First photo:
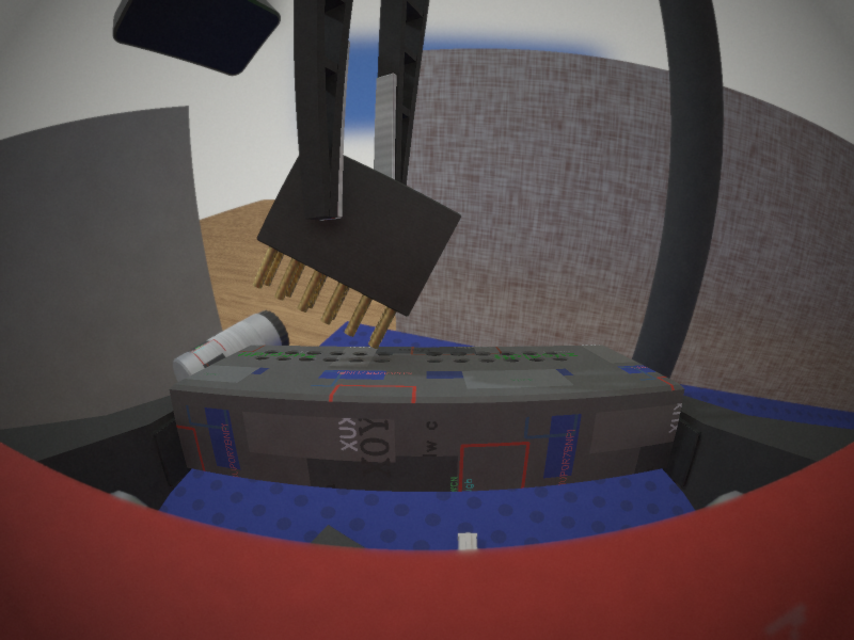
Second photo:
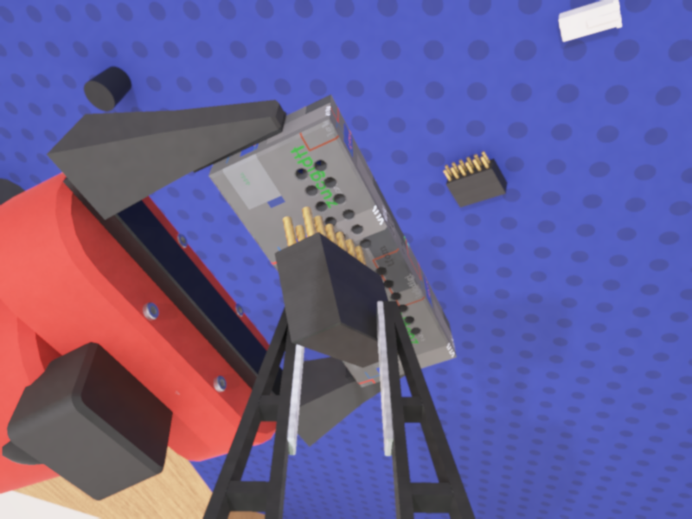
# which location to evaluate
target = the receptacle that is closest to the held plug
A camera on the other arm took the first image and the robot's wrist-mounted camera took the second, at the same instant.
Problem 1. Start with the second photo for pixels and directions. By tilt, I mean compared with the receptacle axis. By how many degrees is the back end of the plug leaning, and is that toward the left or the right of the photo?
14.2°, toward the right.

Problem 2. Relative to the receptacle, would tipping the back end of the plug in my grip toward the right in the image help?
No

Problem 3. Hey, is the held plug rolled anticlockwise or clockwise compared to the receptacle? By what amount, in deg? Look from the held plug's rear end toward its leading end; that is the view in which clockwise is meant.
Anticlockwise, 5.0°

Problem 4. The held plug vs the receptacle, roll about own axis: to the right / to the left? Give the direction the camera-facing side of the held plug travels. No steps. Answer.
Left

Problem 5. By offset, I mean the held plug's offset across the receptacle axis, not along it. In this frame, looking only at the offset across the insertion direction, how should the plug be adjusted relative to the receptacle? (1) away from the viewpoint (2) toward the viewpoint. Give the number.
2

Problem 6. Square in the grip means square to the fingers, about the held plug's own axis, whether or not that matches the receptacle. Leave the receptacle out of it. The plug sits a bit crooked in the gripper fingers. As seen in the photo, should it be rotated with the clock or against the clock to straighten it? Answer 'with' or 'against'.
with

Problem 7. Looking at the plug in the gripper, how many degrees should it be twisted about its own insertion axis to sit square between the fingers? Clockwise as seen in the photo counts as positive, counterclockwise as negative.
28.8°

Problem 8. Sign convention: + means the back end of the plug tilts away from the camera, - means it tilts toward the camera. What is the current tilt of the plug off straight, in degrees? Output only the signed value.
+24.3

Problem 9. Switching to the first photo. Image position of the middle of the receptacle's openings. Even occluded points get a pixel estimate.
(322, 356)

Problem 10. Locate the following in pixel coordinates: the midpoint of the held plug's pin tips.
(316, 314)

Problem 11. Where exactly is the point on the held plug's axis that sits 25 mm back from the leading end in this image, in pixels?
(374, 198)

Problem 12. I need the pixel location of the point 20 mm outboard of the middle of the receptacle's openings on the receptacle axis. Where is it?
(319, 258)

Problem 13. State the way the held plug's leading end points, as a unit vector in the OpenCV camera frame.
[-0.47, 0.88, 0.11]

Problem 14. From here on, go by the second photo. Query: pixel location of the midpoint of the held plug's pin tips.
(325, 234)

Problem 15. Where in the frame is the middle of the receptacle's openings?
(335, 211)

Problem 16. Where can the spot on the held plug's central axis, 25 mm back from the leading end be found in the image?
(348, 331)

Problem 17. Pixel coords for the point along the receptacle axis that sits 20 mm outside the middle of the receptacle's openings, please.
(333, 259)

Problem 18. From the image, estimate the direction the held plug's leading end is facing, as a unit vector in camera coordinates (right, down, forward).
[-0.22, -0.86, 0.45]

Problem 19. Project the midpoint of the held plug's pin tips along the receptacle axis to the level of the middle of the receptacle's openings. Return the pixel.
(326, 214)

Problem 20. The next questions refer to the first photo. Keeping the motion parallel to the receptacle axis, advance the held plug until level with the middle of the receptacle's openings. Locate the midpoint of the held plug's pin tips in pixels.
(318, 358)

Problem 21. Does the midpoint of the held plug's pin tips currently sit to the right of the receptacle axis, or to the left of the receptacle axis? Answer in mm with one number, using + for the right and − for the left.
-0.9

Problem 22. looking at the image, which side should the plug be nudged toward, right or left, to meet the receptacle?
right
